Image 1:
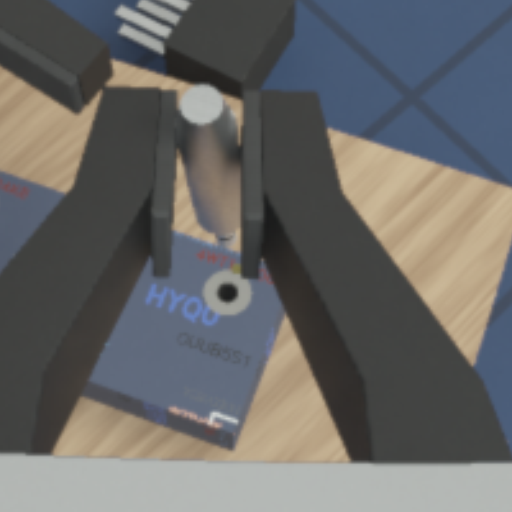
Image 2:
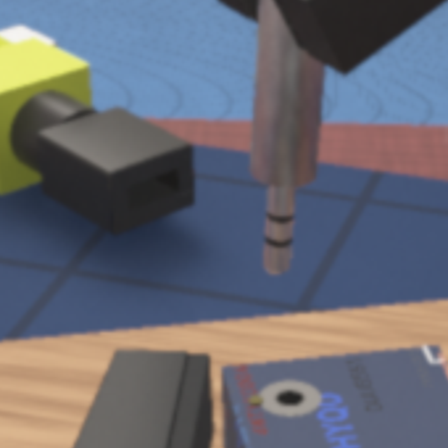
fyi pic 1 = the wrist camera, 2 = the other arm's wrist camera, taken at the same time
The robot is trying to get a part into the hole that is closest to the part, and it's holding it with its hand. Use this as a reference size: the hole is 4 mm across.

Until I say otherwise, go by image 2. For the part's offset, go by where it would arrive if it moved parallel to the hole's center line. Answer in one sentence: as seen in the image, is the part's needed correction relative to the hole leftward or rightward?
Its needed correction is rightward.

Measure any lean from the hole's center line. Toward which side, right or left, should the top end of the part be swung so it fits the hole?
left

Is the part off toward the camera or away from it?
toward

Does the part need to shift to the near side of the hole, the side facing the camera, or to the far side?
far
